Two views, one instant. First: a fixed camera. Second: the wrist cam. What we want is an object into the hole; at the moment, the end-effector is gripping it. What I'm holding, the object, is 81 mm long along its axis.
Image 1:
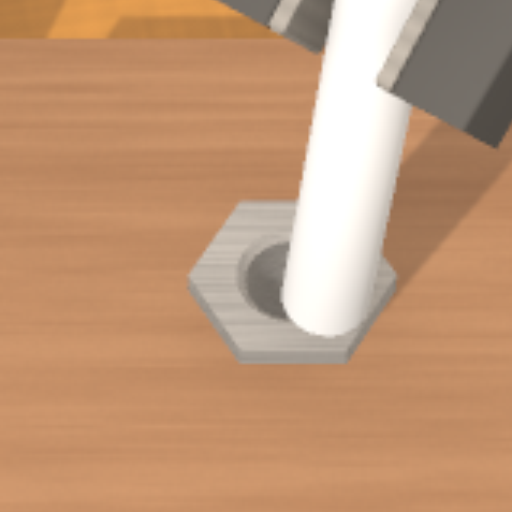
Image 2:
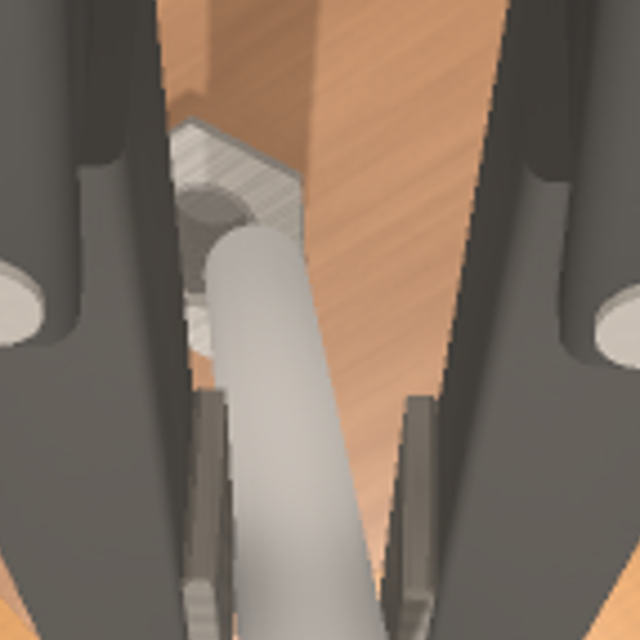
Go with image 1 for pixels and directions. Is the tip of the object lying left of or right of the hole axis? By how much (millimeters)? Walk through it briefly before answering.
Tip at [325, 297], hole at [292, 275]
Gap along the axis ≈ 2.0 mm
Pushed straight in, it lands at [325, 308]
Its miss has a component of 33.9 px right
Scale that way ≈ 10.02 px/mm
Offset = 33.9 / 10.02 = 3.4 mm
Answer: 3.4 mm right
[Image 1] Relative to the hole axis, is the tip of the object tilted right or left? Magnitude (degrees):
5° left
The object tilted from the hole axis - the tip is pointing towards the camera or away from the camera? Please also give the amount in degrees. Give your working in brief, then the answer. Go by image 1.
If it were straight, the object would be seen about 35° from end-on
It's seen about 31° from end-on
Its back end leans 35 - 31 = 4° towards the camera, so its tip points away from the camera
Answer: 4° away
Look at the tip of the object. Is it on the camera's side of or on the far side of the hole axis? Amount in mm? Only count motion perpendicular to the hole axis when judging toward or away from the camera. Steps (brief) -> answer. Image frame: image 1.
Image 1: tip at [325, 297], hole at [292, 275]
Image 2: tip at [255, 274], hole at [199, 246]
Let g be the gap along the axis, d the offset away from image 1's camera, and s the offset to the right in image 1
s ≈ 3.4 mm
In image 1 it looks -2.1 mm out along the axis: 0.57 g + 0.82 d - 0.01 s = -2.1
In image 2 it looks 1.2 mm out along the axis: 0.35 g - 0.68 d - 0.65 s = 1.2
Solving: g = 2.1 mm, d = -4.0 mm
Answer: 4.0 mm to the camera's side
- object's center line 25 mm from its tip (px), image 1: [352, 163]
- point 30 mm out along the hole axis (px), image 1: [297, 93]
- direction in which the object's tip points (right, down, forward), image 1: [-0.11, 0.58, 0.81]
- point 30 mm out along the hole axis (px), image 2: [169, 393]
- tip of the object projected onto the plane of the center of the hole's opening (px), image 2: [256, 265]
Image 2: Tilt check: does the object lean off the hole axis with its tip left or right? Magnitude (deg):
6° left
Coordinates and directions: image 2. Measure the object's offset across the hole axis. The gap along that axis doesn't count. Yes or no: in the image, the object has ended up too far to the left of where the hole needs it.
No
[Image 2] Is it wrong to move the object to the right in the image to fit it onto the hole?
Yes
